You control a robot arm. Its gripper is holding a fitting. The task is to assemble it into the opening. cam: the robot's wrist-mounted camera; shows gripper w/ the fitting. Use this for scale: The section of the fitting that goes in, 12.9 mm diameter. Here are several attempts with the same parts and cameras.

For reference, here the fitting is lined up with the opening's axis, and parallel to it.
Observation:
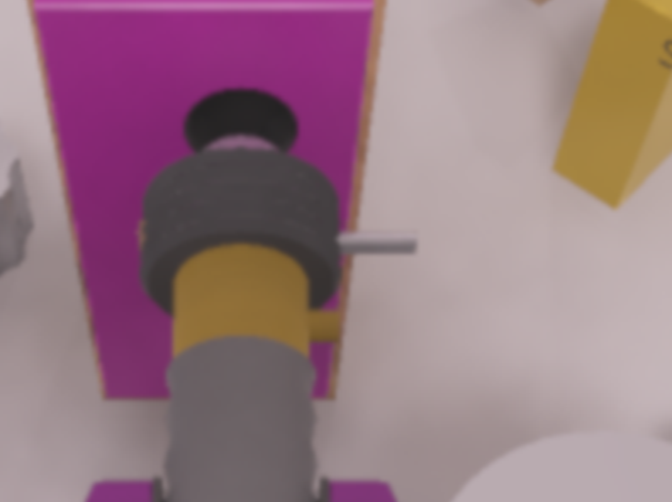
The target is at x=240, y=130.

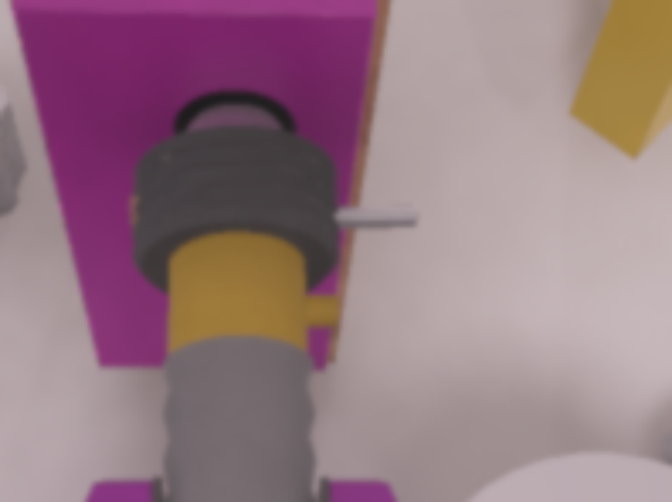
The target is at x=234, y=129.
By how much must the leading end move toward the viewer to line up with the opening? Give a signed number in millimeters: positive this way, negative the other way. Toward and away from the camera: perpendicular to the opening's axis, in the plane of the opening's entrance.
0

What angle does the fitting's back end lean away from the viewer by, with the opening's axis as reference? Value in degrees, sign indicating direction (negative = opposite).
+2
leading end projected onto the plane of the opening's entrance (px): x=234, y=129

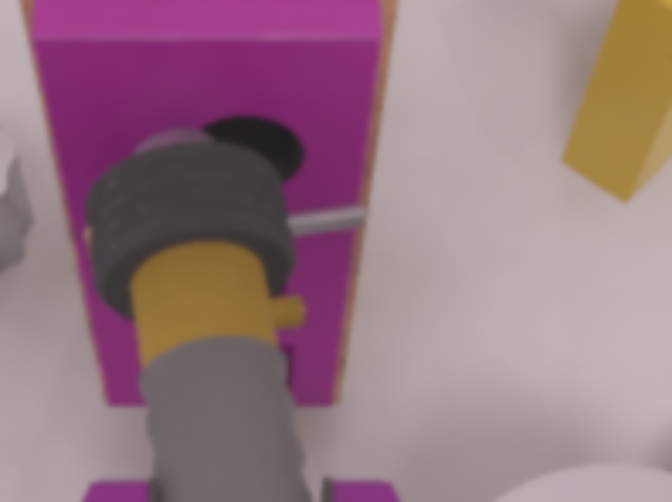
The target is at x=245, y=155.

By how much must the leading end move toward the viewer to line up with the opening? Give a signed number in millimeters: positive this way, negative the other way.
0
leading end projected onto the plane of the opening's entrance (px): x=176, y=152

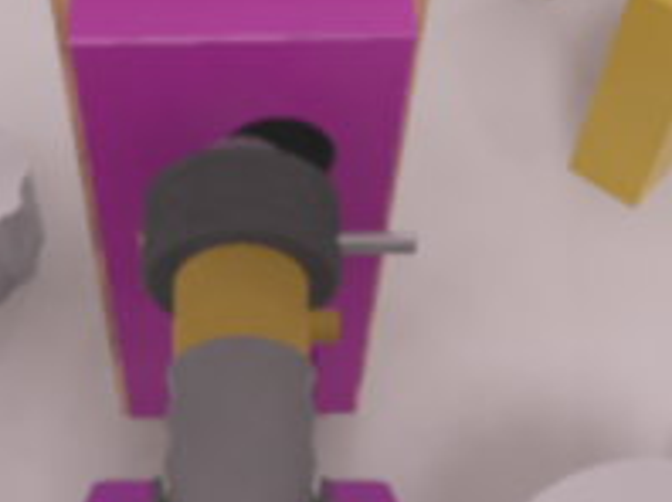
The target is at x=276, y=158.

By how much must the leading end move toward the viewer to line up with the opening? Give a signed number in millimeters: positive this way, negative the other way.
+1

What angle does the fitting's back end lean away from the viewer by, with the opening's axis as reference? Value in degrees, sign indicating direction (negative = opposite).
-1
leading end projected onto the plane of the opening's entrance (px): x=240, y=164

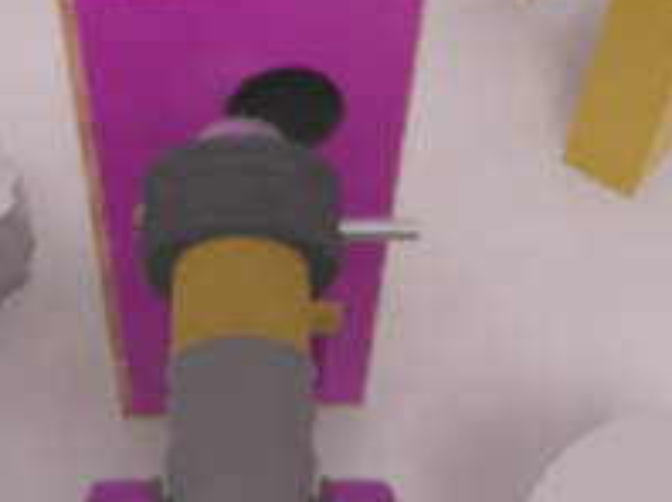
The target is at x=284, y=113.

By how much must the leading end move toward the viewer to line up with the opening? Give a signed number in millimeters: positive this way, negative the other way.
+2

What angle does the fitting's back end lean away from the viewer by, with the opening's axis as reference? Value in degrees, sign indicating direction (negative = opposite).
+6
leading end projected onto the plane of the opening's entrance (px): x=239, y=133

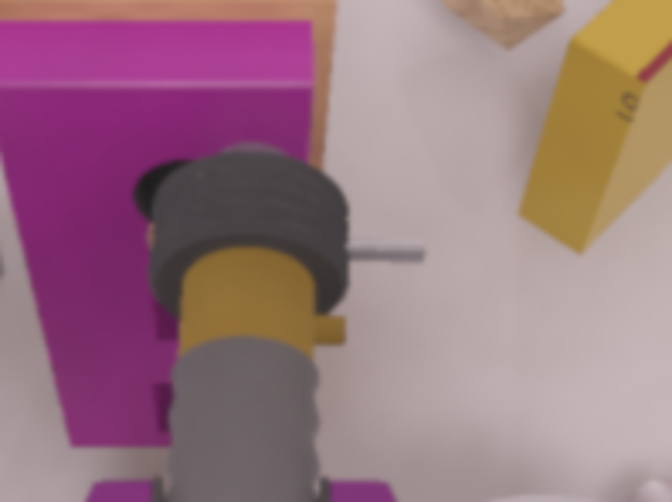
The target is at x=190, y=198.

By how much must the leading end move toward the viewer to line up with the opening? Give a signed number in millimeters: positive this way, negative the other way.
-5

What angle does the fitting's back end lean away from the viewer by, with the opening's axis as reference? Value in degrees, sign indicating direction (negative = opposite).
-1
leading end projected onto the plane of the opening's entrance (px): x=252, y=171
